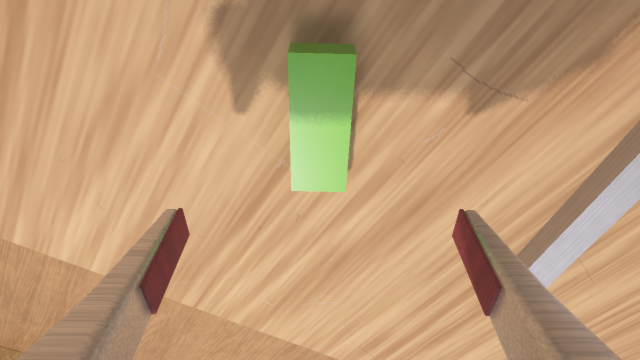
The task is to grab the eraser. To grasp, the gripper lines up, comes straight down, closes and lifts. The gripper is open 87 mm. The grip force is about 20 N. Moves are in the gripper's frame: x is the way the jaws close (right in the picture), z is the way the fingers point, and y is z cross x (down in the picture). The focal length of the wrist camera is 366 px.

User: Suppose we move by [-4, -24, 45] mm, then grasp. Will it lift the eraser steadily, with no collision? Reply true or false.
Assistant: true

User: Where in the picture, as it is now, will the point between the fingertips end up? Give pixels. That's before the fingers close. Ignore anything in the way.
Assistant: [312, 97]

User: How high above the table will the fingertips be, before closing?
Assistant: 8 mm
